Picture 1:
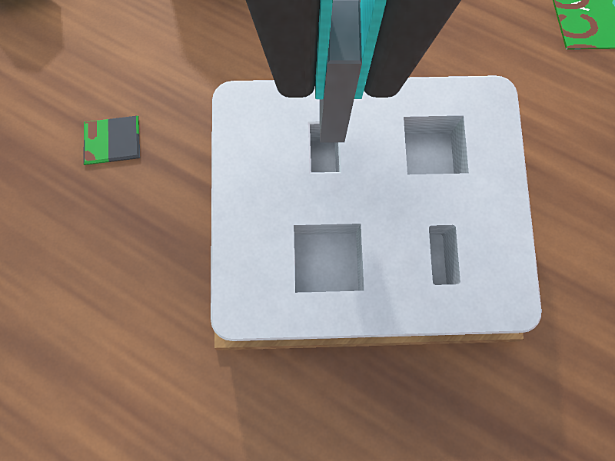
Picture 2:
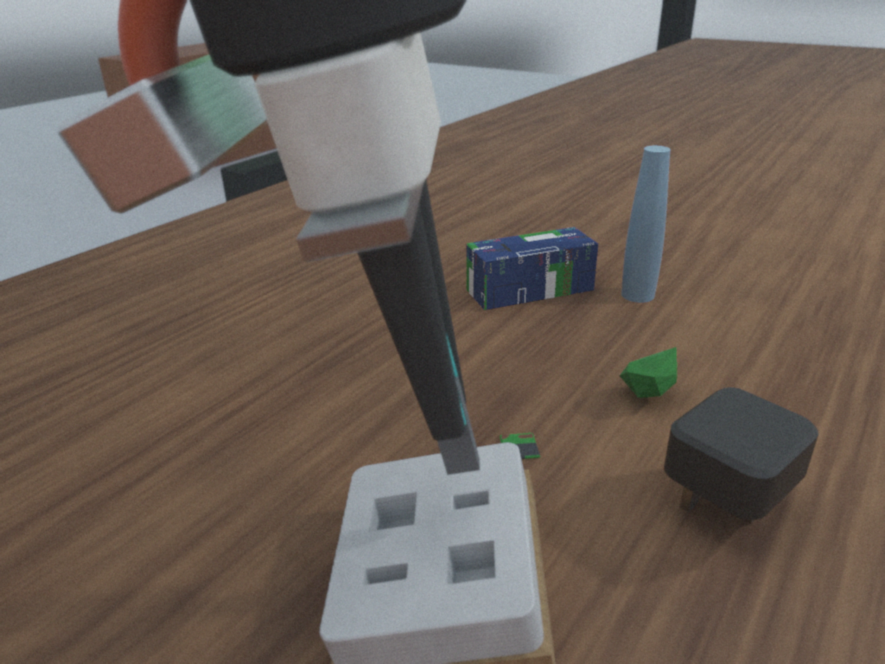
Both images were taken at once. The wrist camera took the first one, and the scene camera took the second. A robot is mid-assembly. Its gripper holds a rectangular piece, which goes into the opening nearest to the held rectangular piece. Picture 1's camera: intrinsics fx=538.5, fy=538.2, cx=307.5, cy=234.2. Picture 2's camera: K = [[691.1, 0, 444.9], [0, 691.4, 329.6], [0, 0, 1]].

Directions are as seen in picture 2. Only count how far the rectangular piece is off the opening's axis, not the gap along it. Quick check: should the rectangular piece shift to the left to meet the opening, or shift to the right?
It should shift to the left.
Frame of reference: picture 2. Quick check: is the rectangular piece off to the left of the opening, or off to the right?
It's off to the right.
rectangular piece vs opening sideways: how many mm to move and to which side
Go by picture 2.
0.7 mm, left
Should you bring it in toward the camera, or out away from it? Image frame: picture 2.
Out away from it
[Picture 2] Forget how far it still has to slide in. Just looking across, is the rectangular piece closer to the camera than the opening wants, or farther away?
closer
